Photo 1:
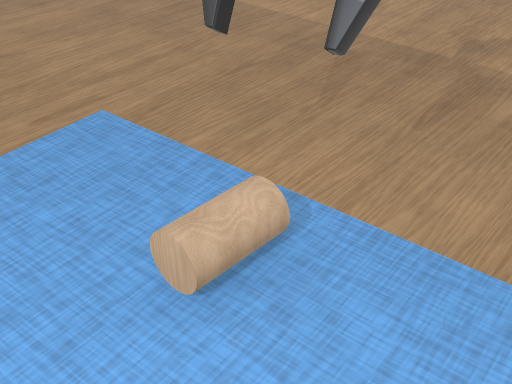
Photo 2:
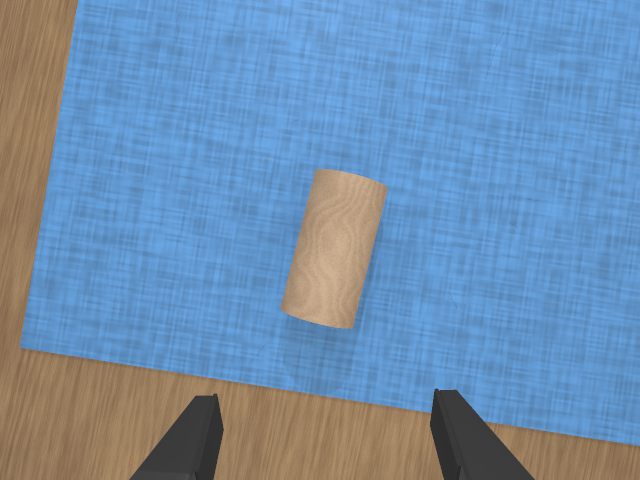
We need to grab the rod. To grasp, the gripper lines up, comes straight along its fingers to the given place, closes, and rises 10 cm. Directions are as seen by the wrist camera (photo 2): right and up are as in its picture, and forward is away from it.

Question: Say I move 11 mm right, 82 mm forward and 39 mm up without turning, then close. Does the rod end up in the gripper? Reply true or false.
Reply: false

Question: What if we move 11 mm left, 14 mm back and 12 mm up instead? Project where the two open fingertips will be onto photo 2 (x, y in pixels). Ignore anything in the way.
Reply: (172, 388) and (405, 383)

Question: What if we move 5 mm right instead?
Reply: (236, 411) and (447, 407)

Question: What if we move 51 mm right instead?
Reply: (376, 411) and (587, 407)
